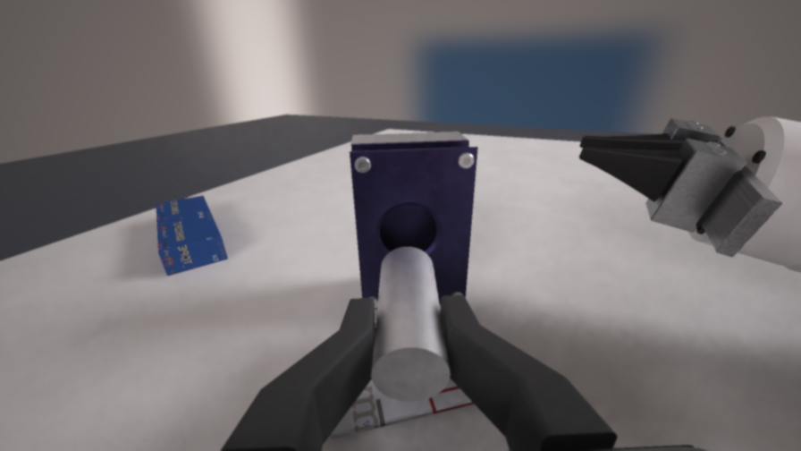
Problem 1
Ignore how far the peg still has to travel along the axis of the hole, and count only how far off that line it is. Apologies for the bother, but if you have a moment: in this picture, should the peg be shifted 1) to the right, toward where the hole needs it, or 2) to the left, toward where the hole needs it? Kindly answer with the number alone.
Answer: 1
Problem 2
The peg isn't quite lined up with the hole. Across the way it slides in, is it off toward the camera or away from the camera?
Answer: away
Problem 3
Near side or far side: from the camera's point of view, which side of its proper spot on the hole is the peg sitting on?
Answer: Far side
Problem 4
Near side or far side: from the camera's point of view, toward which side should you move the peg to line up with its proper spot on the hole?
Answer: Near side
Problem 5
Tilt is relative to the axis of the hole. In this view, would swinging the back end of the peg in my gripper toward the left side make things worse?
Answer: Yes
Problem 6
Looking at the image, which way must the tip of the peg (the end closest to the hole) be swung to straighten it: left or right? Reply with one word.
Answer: left
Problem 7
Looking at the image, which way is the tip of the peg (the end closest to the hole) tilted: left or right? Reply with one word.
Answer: right
